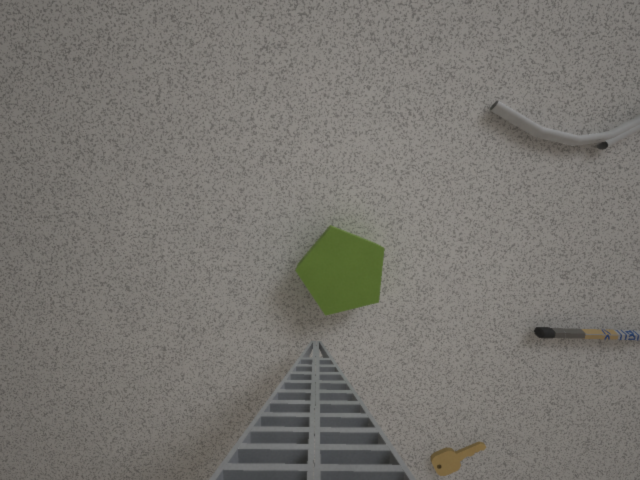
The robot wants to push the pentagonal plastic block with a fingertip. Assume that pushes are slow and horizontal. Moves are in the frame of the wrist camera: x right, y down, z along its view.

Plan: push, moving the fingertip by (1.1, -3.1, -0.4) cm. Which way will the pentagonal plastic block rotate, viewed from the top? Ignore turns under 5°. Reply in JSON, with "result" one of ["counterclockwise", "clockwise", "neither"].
{"result": "neither"}
